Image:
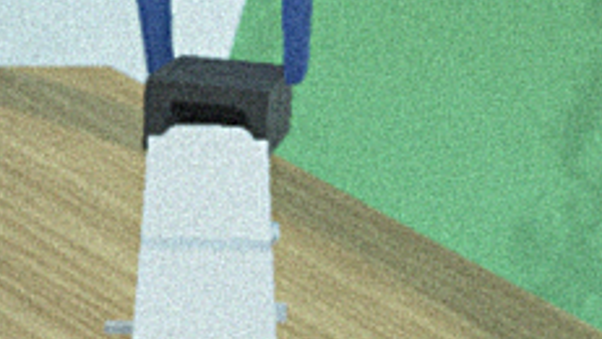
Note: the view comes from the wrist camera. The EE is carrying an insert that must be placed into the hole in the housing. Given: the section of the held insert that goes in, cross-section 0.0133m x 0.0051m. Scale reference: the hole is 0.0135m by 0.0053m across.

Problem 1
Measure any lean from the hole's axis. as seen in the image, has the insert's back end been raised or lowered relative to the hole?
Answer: it's been lowered.
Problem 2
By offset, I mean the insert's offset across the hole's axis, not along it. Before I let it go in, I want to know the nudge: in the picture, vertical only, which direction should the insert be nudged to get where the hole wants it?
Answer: Up
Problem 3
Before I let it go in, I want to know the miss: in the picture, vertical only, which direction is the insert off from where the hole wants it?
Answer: Down
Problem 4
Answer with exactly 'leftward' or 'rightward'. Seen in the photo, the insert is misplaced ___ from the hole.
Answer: rightward
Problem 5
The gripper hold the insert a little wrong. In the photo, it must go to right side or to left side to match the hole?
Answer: Left side
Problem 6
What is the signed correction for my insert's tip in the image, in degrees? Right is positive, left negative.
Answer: 11°
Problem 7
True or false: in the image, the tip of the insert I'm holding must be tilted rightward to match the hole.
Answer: True
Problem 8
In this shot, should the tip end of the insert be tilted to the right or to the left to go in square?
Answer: It should be tilted to the right.
